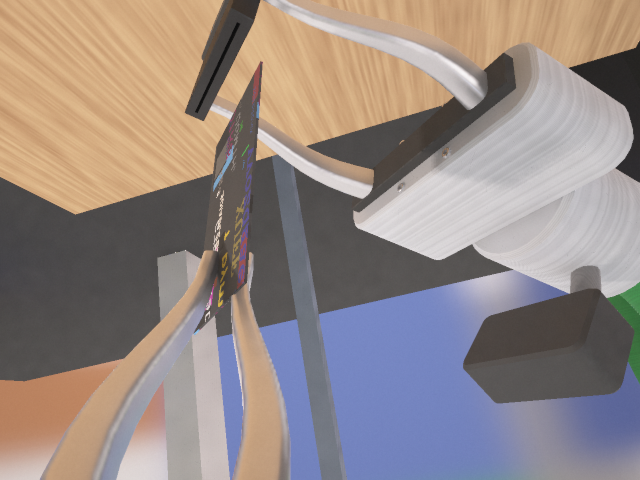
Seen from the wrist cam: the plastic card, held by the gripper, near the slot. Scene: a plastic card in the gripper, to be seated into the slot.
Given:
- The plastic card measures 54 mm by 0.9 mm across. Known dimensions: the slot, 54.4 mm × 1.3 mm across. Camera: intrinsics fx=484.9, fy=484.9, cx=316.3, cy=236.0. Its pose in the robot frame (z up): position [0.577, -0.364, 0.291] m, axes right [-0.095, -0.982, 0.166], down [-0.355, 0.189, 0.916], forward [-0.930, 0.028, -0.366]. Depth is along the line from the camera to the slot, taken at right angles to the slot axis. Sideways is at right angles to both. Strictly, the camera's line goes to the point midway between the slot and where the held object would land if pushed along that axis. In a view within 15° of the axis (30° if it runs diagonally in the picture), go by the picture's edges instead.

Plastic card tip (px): [237, 108]
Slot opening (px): [215, 72]
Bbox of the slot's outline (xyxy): [195, 23, 239, 112]
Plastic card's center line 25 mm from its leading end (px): [232, 158]
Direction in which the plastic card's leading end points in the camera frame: [0.00, -0.88, 0.47]
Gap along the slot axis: 12 mm
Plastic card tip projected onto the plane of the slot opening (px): [243, 87]
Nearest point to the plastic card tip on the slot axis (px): [208, 93]
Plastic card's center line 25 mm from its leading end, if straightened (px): [223, 156]
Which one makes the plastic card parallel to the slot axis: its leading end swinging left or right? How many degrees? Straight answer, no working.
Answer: 8° right
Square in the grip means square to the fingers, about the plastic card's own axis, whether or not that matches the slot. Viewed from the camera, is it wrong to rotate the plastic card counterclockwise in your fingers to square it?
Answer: No
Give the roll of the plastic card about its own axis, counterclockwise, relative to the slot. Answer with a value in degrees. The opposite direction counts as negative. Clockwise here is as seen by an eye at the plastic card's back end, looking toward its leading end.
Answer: 1
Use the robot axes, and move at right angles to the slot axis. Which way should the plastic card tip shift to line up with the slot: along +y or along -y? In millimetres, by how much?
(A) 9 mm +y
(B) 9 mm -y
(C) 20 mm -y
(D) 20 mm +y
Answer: A
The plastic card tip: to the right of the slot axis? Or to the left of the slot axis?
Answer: Right
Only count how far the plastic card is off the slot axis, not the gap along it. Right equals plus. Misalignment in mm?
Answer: 12 mm
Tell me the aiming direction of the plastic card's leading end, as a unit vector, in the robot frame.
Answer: [-0.13, -0.15, -0.98]
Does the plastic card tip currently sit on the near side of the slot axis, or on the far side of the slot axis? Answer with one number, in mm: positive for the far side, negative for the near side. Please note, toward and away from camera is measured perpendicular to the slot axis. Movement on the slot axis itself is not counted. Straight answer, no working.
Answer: 2
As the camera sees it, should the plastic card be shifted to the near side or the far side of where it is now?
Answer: the near side
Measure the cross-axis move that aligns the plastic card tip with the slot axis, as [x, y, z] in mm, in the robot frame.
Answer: [7.3, 9.3, -4.0]
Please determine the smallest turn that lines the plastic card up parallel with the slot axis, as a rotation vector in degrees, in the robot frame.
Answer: [-7, 3, 0]
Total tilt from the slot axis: 8°
